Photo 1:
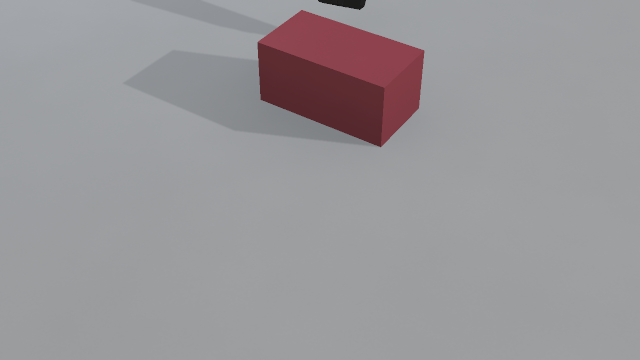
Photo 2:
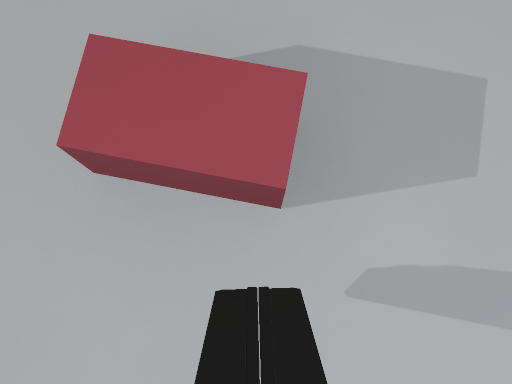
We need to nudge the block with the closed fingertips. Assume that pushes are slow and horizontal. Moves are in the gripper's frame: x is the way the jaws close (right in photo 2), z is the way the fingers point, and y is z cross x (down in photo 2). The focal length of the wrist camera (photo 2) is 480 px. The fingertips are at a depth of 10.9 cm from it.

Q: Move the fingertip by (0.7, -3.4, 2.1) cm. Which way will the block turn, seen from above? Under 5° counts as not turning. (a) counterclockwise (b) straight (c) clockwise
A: a

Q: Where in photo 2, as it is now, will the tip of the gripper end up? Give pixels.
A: (280, 131)

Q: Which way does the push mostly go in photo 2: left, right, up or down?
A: up

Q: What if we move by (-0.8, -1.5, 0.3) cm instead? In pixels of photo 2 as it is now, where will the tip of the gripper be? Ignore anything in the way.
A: (218, 235)
